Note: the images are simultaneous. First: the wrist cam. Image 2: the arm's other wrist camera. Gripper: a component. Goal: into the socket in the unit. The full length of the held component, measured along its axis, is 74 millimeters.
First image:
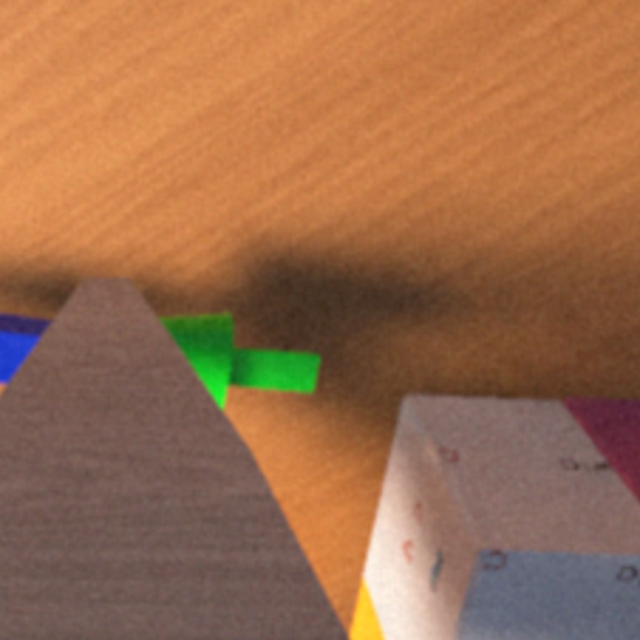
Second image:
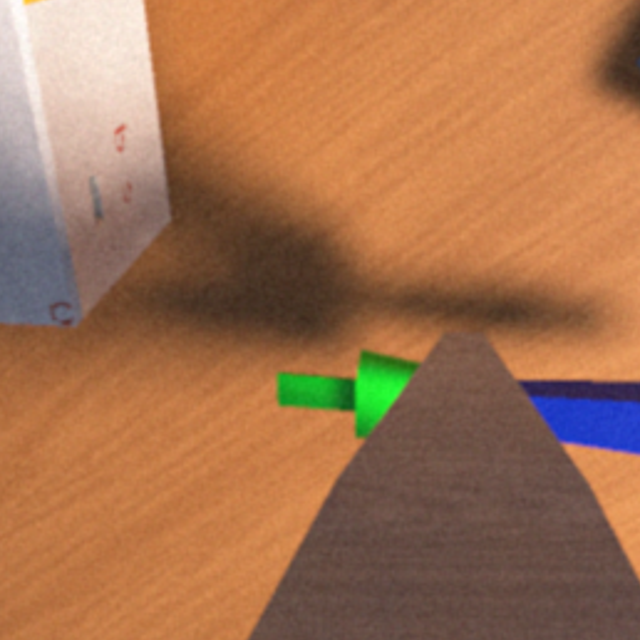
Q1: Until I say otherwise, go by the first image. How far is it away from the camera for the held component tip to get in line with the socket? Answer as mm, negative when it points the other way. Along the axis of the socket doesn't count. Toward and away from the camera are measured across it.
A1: +12

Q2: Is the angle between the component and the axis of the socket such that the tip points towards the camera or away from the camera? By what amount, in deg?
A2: away, 1 degree

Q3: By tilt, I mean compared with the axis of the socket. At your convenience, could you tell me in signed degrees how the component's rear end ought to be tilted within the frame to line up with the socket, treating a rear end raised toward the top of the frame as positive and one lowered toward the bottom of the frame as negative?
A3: -2°
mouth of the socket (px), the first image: (435, 570)
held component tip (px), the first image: (315, 371)
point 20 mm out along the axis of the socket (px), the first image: (292, 565)
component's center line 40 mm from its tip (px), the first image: (5, 348)
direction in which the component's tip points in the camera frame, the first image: [1.00, 0.07, 0.03]
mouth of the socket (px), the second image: (96, 200)
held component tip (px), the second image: (277, 387)
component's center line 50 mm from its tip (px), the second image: (618, 415)
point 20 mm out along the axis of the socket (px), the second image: (256, 208)
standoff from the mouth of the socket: 20 mm
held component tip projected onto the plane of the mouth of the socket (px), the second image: (140, 381)
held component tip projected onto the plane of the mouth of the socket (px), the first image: (471, 378)
